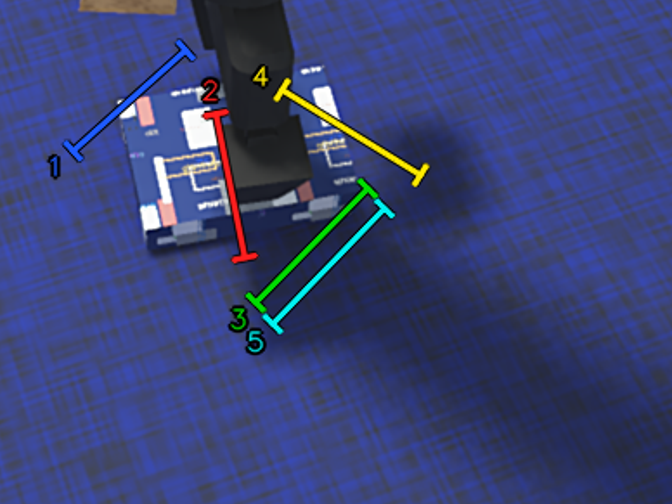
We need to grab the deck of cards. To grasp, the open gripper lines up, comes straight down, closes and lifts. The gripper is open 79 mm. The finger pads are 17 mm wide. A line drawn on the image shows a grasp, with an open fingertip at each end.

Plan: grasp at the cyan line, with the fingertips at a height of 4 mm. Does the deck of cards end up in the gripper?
No.
